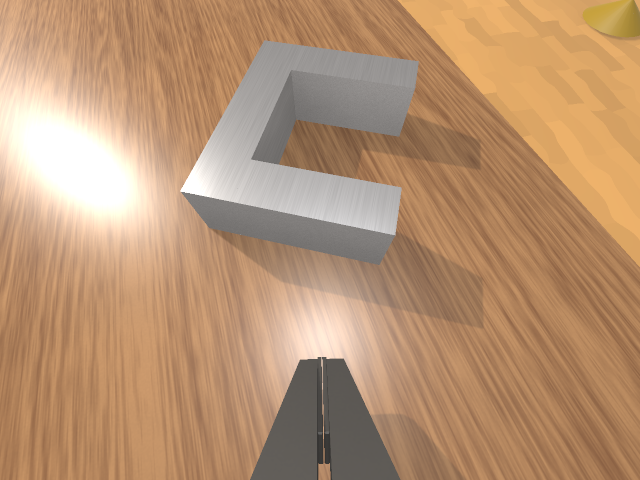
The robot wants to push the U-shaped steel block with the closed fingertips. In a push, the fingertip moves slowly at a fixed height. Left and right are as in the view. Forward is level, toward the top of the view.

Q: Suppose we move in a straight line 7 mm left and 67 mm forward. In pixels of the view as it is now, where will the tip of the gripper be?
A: (304, 192)

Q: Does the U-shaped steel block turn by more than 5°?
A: No

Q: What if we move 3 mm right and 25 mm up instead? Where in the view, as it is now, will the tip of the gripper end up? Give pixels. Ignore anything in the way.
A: (335, 368)

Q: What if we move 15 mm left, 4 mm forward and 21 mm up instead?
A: (262, 351)

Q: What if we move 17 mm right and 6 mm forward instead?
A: (375, 347)
